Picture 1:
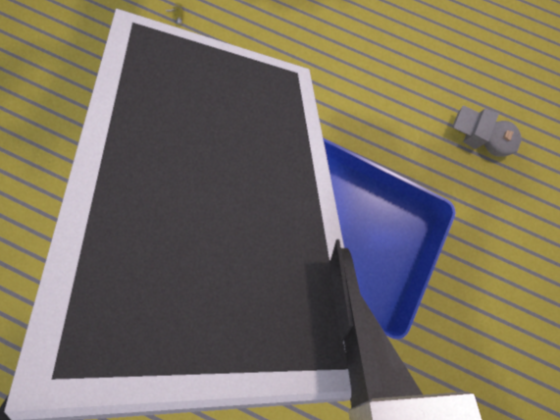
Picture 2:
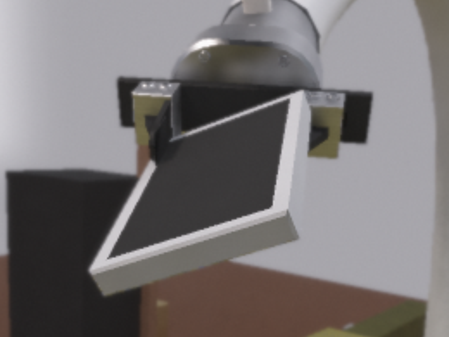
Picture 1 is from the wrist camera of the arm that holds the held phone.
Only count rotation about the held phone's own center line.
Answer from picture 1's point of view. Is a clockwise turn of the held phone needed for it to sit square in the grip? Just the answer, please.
No
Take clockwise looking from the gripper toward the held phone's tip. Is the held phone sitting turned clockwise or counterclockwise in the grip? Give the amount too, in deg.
Clockwise, 24 deg
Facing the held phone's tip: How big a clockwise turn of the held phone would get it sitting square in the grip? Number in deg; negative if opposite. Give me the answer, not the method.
24
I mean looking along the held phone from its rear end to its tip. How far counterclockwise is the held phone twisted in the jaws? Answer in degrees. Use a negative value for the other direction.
-24
